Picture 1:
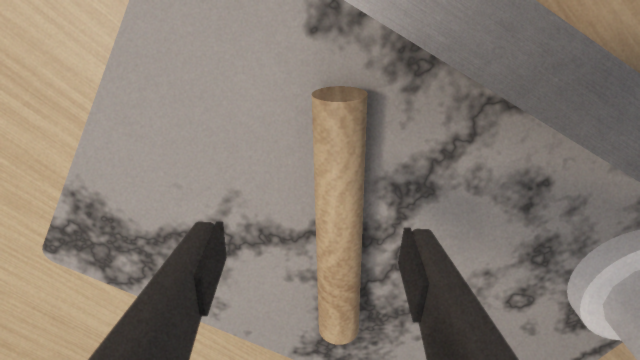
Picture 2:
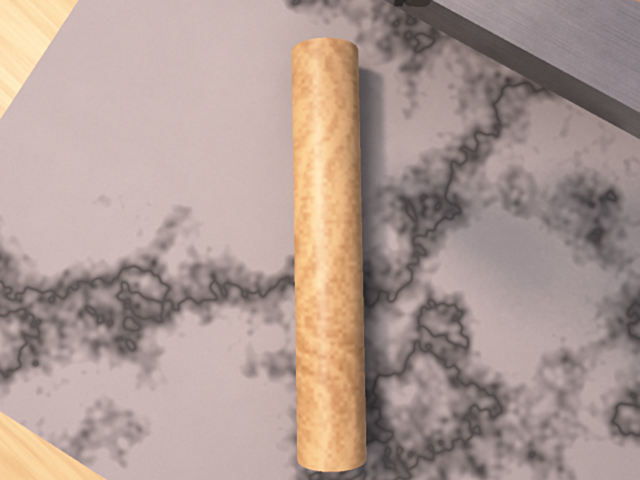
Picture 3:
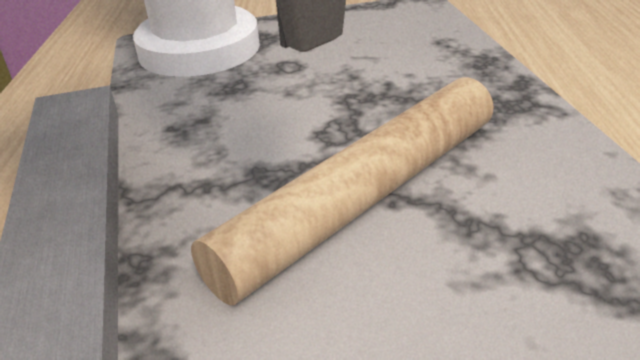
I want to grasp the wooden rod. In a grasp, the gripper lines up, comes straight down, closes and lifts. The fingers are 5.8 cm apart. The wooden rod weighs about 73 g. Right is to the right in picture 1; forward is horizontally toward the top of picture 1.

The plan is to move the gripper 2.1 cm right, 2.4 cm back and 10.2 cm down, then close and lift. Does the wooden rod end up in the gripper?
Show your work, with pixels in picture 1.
Open fingertips: [302, 167] and [401, 170]
Their height above the table: 1.5 cm
Way in: clear.
The fingers overlap it by 1.5 cm from their tips.
Width at the pads: 2.8 cm
Once gripped, the pads press on it head-on.
Weight: about 73 g
Center of mass: [339, 230], 4.4 cm horizontally from the middle of where it's gripped
The pads can hold that.
Answer: Yes.
